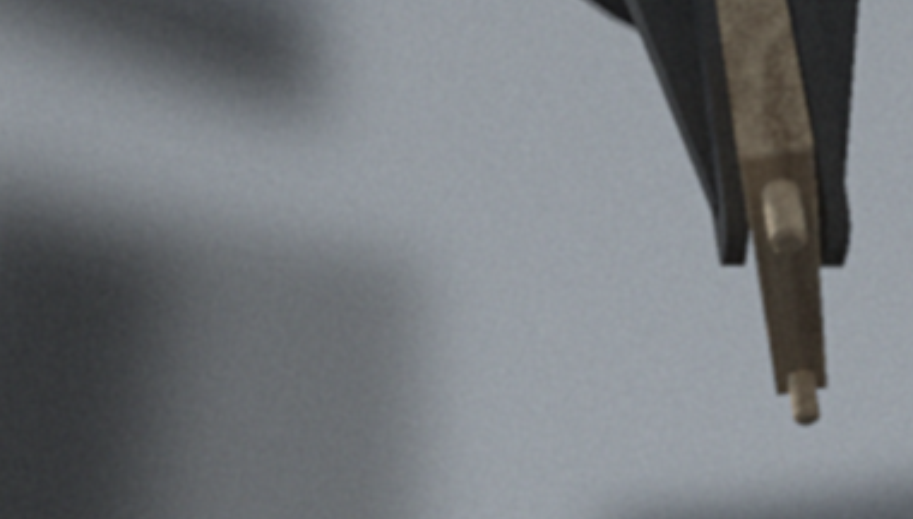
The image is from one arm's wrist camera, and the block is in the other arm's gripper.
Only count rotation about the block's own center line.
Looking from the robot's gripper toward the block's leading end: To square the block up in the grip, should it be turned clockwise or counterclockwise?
Counterclockwise
